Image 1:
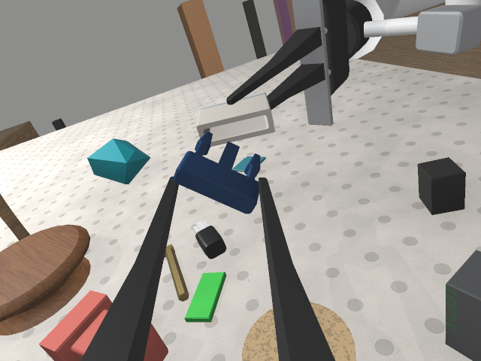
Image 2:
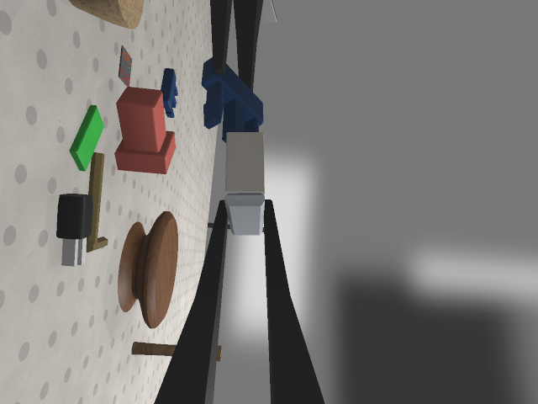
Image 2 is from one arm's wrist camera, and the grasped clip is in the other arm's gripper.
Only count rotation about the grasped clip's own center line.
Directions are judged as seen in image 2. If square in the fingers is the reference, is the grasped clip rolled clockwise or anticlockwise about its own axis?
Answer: anticlockwise
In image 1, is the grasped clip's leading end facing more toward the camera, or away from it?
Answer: away
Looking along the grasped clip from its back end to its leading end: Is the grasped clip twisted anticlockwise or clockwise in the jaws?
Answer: clockwise
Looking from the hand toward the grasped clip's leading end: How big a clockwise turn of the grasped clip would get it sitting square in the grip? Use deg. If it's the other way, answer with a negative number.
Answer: -21
